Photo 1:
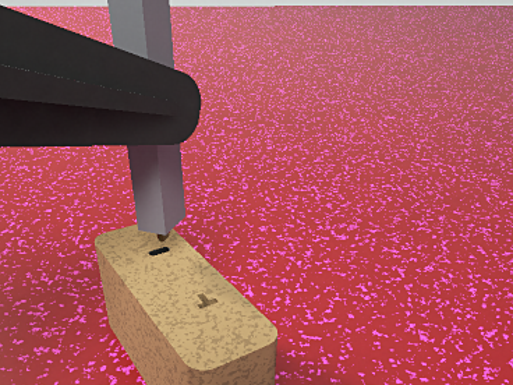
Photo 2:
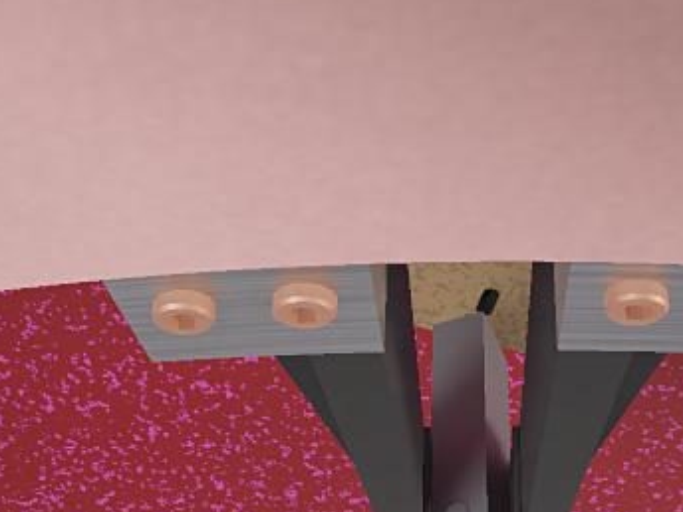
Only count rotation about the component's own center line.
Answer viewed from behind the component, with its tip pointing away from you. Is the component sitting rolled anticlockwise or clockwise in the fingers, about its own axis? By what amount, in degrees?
anticlockwise, 19°

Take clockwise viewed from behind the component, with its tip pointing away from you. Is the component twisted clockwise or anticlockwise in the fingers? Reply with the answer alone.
anticlockwise
